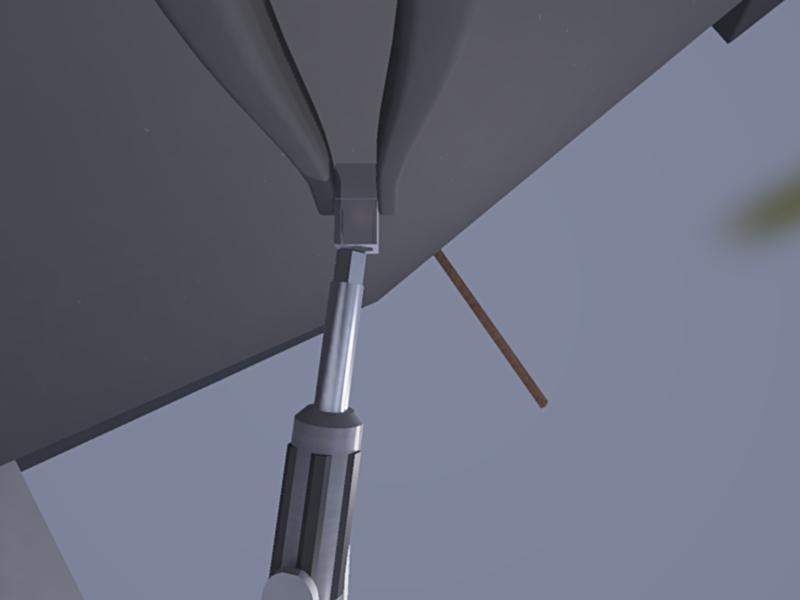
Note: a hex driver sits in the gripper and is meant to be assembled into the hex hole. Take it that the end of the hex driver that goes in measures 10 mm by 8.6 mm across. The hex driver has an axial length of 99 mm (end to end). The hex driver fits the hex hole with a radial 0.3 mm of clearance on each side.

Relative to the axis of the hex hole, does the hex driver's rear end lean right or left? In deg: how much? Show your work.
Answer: Leading end at (351, 251)
50 mm back along its center line: (329, 420)
If it were straight, that would be at (349, 421)
The difference has a component of 21.0 px left
At about 3.48 px/mm, that's 21.0 / 3.48 = 6.0 mm
Its rear end leans asin(6.0 / 50) = 7° that way, so its leading end points right
Final answer: 7° left
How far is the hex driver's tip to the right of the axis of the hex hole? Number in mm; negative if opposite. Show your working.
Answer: Leading end at (351, 251), hex hole at (357, 249)
Gap along the axis ≈ 0.6 mm
Pushed straight in, it lands at (351, 249)
Its miss has a component of 6.1 px left
Scale that way ≈ 3.35 px/mm
Offset = 6.1 / 3.35 = 1.8 mm
Final answer: -1.8
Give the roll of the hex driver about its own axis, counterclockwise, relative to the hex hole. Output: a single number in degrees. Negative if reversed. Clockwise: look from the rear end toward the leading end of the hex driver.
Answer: -10
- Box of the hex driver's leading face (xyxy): [338, 248, 364, 254]
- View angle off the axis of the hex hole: 79°
